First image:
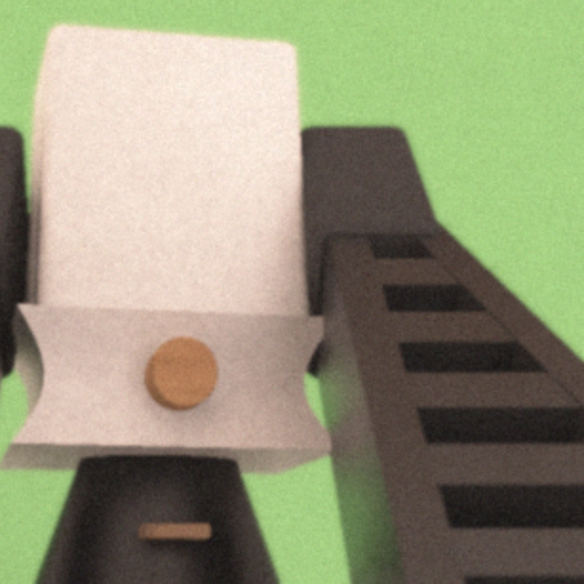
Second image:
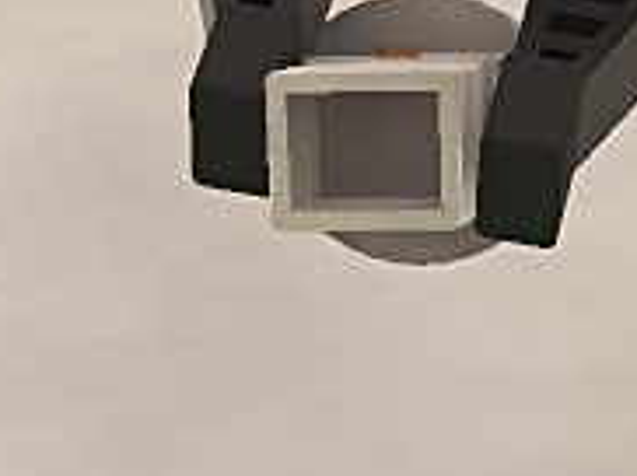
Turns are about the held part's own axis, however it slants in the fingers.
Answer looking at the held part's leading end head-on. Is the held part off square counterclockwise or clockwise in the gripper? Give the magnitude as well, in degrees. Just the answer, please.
counterclockwise, 10.5 degrees
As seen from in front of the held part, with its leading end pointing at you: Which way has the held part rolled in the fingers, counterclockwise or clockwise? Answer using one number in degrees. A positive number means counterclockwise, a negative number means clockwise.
10.5
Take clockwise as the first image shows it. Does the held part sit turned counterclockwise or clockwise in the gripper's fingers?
clockwise
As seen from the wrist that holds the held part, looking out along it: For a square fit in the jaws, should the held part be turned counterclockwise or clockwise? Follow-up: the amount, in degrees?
counterclockwise, 10.5 degrees
